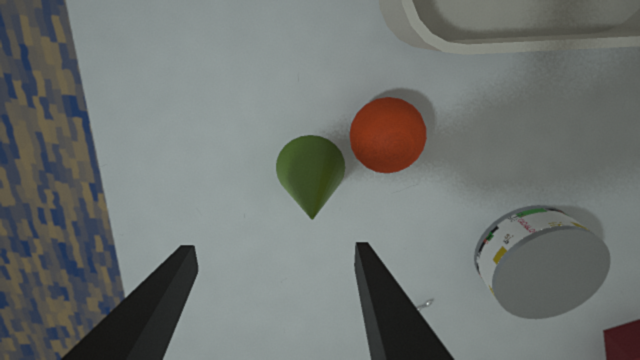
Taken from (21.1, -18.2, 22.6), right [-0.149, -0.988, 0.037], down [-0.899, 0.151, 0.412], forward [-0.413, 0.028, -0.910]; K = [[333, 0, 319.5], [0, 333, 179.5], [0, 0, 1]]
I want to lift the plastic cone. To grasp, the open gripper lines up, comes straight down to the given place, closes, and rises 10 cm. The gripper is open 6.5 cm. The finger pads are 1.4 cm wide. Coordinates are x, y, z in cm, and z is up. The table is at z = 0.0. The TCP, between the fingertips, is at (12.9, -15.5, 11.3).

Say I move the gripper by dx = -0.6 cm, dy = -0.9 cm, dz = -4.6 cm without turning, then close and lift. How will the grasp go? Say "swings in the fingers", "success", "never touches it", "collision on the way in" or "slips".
success

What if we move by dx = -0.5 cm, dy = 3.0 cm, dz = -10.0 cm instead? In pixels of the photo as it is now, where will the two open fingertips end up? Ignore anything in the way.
(199, 178) and (293, 177)

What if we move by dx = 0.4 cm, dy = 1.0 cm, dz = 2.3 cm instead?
(143, 292) and (333, 288)

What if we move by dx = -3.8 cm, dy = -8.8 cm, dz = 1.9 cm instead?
(426, 330) and (586, 326)

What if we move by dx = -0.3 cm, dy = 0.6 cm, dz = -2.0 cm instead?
(198, 236) and (337, 234)

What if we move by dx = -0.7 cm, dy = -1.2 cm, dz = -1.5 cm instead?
(237, 245) and (378, 243)

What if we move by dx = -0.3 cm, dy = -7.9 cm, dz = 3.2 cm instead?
(410, 290) and (608, 286)

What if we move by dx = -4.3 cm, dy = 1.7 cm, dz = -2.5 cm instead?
(203, 296) and (325, 293)

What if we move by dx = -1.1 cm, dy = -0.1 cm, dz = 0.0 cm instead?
(206, 278) and (359, 275)
